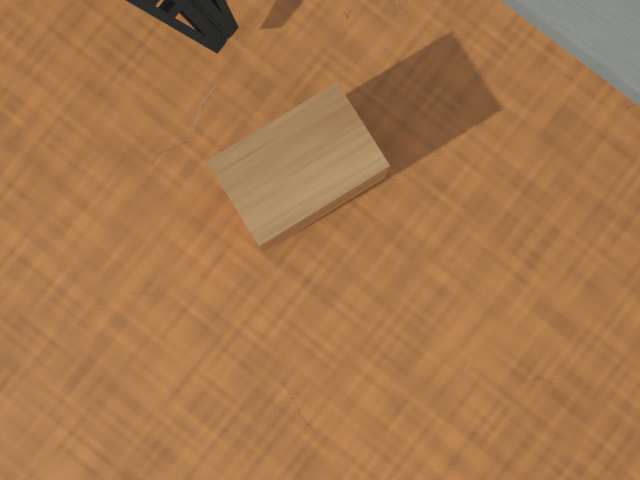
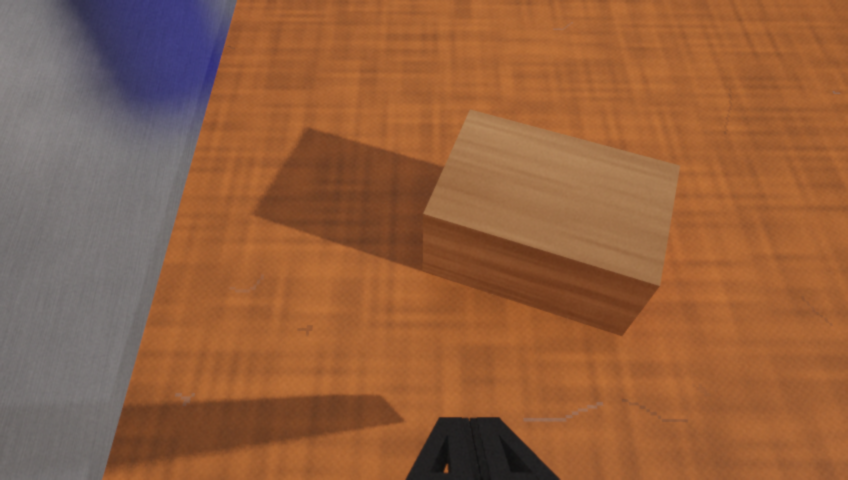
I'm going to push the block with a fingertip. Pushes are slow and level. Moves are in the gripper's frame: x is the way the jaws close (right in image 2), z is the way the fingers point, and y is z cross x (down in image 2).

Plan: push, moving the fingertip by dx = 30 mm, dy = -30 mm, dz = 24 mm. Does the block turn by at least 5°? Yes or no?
Yes
